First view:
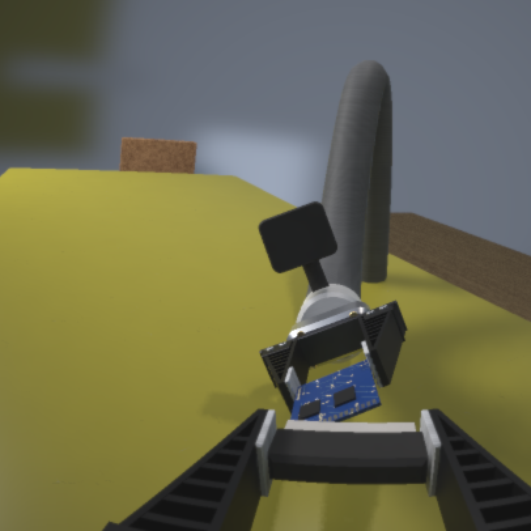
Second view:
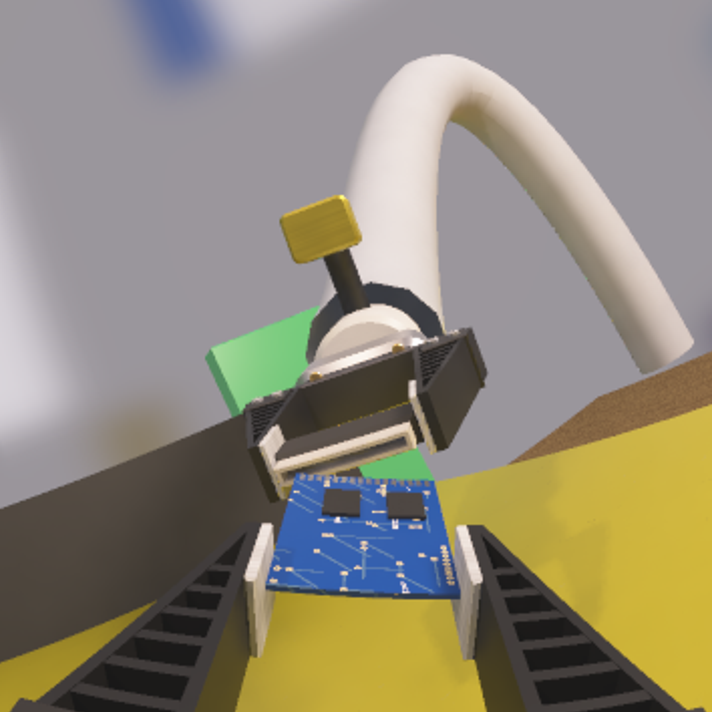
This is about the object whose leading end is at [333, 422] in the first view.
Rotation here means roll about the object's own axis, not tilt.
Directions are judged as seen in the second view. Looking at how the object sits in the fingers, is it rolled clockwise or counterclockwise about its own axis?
Clockwise
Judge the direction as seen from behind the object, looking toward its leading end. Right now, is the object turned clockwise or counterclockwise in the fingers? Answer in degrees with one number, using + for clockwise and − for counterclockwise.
3
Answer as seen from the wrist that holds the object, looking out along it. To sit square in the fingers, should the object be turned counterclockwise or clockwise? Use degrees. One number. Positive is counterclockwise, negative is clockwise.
3
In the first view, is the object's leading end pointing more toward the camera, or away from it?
Toward
